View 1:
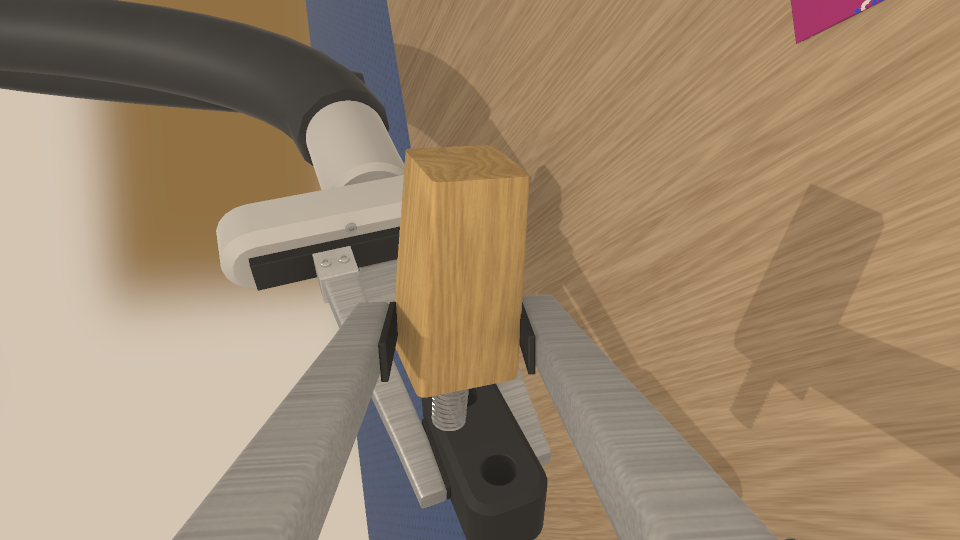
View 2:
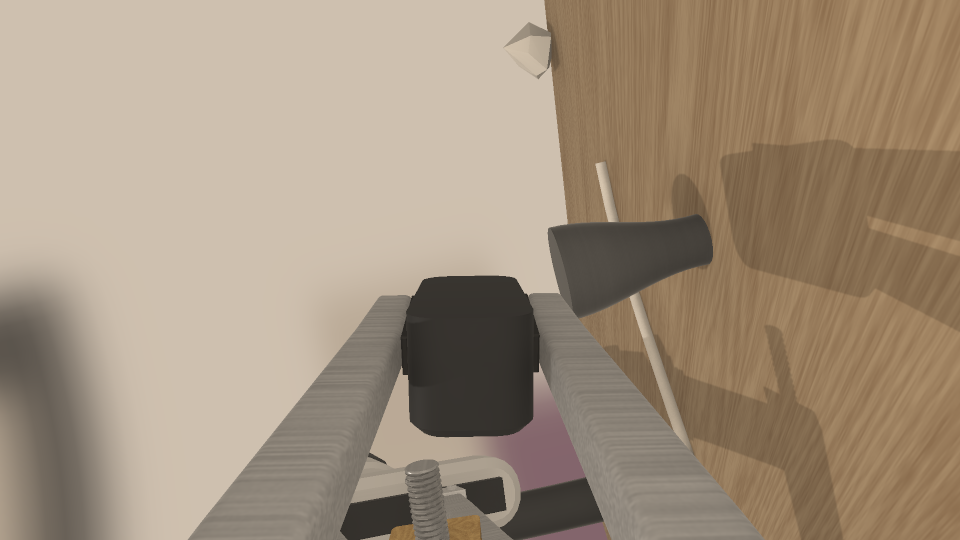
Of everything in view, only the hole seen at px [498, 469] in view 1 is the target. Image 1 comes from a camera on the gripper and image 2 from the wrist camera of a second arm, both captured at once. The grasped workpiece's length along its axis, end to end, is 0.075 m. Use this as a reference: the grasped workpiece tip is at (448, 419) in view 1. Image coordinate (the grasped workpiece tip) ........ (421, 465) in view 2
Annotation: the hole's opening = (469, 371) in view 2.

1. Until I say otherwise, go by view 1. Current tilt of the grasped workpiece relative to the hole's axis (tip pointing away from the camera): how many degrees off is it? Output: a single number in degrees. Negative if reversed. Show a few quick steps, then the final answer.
If it were straight, the grasped workpiece would be seen about 39° from end-on
It's seen about 47° from end-on
Its tail end leans 47 - 39 = 8° away from the camera, so its tip points towards the camera
=> -8
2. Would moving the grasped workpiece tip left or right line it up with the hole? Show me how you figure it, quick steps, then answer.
Tip at (448, 419), hole at (498, 469)
Gap along the axis ≈ 25.9 mm
Pushed straight in, it lands at (452, 473)
Its miss has a component of 46.8 px left
Scale that way ≈ 3.22 px/mm
Offset = 46.8 / 3.22 = 14.5 mm
=> right
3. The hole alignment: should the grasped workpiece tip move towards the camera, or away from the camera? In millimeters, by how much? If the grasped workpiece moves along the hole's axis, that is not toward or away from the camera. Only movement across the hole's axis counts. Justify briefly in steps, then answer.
View 1: tip at (448, 419), hole at (498, 469)
View 2: tip at (421, 465), hole at (469, 371)
Let g be the gap along the axis, d the offset away from view 1's camera, and s the offset to the right in view 1
s ≈ -14.5 mm
In view 1 it looks 12.8 mm out along the axis: 0.57 g + 0.82 d + 0.05 s = 12.8
In view 2 it looks 25.9 mm out along the axis: 0.96 g + 0.28 d - 0.1 s = 25.9
Solving: g = 25.9 mm, d = -1.5 mm
=> away, 1.5 mm
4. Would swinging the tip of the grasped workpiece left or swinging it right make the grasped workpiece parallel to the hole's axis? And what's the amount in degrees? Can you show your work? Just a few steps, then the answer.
Tip at (448, 419)
50 mm back along its center line: (459, 263)
If it were straight, that would be at (439, 279)
The difference has a component of 18.6 px right
At about 4.24 px/mm, that's 18.6 / 4.24 = 4.4 mm
Its tail end leans asin(4.4 / 50) = 5° that way, so its tip points left
=> right, 5°
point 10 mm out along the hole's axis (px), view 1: (499, 449)
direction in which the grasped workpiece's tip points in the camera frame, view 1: [-0.08, 0.87, 0.49]
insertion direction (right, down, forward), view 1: [0.01, 0.79, 0.61]
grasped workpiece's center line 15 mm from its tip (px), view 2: (429, 517)
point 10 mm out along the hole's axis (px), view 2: (470, 405)
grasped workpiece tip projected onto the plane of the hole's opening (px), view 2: (418, 376)
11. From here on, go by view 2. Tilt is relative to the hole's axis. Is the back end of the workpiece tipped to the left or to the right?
right
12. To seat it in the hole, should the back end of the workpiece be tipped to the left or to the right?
left
